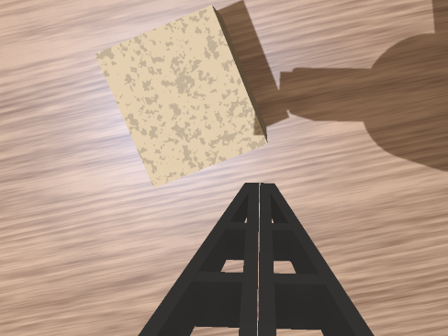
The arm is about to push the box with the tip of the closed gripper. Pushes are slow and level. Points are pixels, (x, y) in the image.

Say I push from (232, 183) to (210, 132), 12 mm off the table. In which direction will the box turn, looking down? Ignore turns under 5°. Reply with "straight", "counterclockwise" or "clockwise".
straight
